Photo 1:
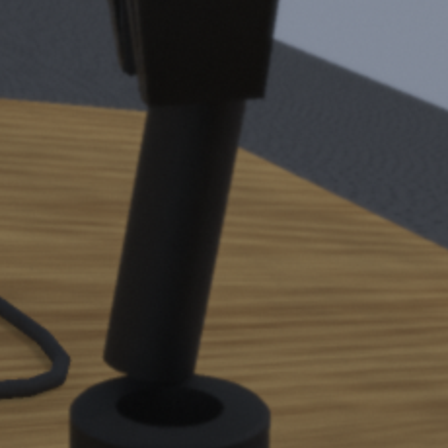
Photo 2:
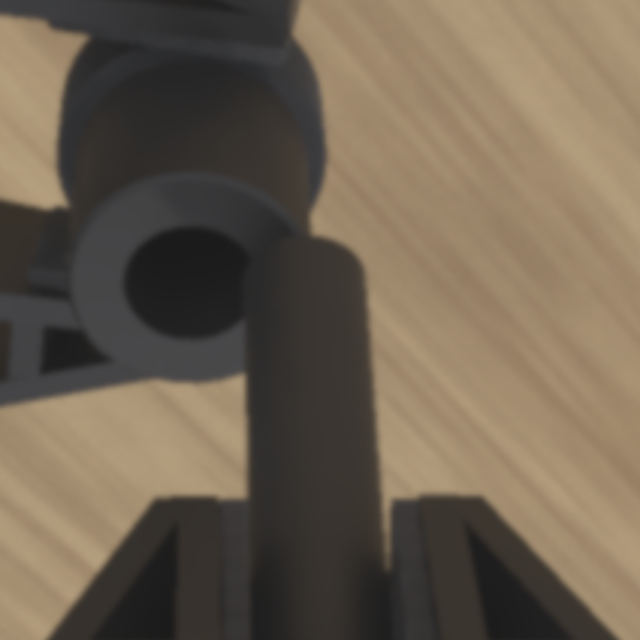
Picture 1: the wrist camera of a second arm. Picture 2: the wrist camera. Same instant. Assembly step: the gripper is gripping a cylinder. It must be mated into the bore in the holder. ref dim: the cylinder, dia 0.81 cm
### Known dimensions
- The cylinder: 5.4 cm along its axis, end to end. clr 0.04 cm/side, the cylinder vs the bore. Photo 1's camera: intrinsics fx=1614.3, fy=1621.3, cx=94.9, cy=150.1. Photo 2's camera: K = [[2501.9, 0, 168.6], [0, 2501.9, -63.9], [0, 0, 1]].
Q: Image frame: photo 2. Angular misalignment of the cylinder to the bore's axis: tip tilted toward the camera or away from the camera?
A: Toward
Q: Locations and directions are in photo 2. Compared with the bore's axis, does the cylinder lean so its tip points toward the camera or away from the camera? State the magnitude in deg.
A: 10 degrees toward
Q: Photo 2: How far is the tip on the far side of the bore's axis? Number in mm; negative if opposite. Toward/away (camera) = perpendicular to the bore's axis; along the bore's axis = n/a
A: -0.5
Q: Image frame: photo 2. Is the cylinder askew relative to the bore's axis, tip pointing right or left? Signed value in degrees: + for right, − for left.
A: 1
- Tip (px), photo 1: [148, 364]
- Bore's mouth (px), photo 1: [169, 406]
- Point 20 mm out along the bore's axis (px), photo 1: [172, 168]
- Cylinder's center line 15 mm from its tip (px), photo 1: [179, 197]
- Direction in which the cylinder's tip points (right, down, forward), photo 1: [-0.17, 0.96, 0.21]
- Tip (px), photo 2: [304, 281]
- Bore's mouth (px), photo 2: [190, 283]
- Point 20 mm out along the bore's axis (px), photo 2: [188, 470]
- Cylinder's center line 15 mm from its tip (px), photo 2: [312, 449]
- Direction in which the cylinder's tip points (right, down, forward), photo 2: [0.01, -0.57, 0.82]
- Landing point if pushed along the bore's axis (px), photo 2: [304, 274]
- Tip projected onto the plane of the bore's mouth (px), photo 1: [148, 373]
